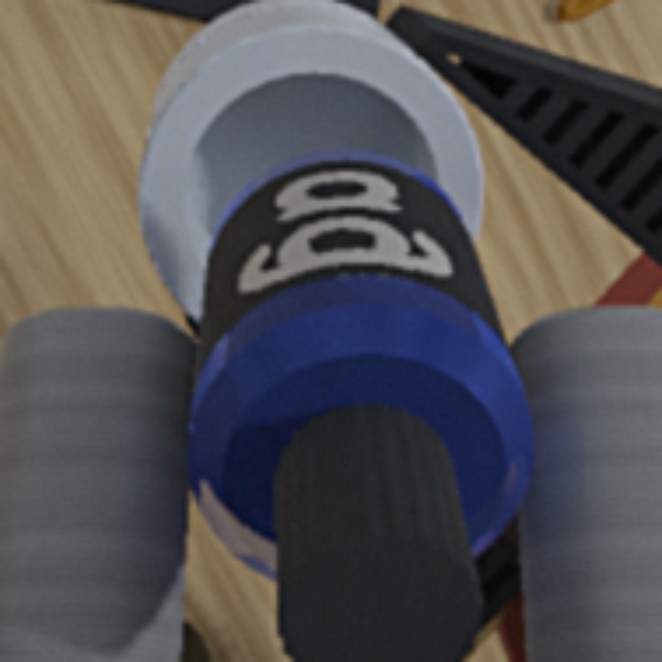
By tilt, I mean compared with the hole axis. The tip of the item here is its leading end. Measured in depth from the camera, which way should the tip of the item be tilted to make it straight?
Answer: Away from the camera
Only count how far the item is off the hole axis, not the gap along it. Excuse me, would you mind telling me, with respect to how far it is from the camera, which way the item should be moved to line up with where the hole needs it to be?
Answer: Nearer the camera
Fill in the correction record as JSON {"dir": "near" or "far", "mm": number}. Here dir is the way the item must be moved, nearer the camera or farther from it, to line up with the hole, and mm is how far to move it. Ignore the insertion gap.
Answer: {"dir": "near", "mm": 2}
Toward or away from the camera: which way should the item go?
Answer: Toward the camera
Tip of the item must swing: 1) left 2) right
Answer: 1
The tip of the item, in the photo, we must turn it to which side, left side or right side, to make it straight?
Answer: left
